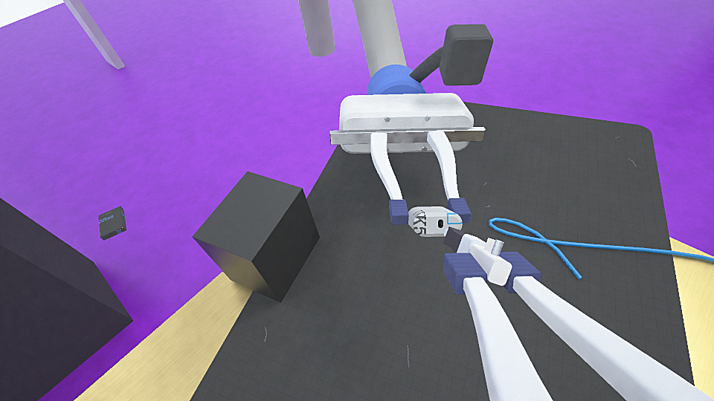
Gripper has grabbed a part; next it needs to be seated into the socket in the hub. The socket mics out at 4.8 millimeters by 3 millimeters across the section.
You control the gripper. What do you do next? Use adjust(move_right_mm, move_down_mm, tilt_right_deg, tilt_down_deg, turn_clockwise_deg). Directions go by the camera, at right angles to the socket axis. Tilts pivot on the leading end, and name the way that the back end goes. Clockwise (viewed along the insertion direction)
adjust(0.0, -2.3, 0, 0, -20)
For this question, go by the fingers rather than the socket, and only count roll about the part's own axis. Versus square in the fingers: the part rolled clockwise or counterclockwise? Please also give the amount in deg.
Unclear from this view: somewhere between 31 deg clockwise and 0 deg. I'd look again from closer, or from another side.
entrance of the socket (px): (440, 223)
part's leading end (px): (446, 232)
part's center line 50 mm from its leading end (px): (482, 259)
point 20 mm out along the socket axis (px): (450, 230)
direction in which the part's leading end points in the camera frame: [0.00, -0.10, 1.00]
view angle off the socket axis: 17 deg
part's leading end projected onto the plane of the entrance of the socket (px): (440, 227)
